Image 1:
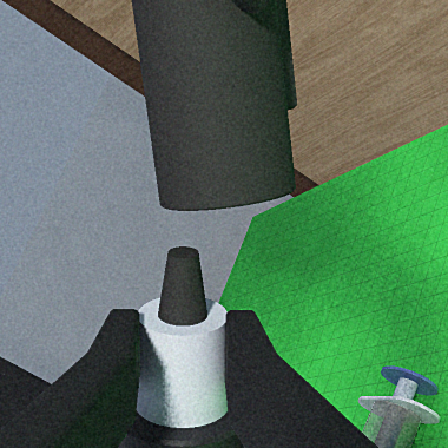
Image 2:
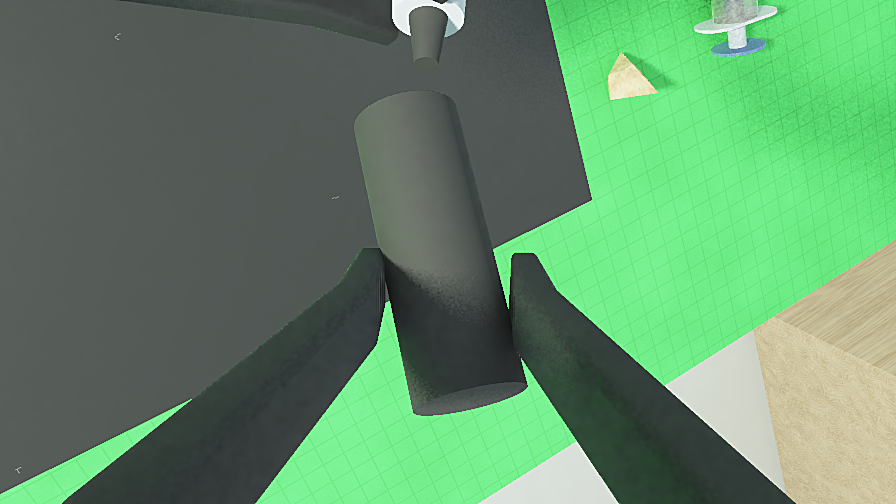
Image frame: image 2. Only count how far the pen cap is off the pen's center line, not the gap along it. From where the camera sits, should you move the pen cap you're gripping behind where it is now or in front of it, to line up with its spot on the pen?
In front

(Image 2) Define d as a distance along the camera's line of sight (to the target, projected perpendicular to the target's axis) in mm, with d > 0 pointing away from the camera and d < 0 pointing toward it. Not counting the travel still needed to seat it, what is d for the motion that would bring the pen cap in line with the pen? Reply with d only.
-5.2

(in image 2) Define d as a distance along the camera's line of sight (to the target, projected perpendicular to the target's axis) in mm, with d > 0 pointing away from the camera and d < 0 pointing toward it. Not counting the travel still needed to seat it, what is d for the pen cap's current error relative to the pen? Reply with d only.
5.2

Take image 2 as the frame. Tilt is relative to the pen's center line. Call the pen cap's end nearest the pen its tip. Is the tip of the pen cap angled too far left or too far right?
Too far left

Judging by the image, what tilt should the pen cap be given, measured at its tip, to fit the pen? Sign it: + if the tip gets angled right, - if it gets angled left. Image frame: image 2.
14°

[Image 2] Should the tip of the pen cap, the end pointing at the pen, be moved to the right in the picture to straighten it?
Yes

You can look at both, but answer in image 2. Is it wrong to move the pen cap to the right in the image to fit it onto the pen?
No
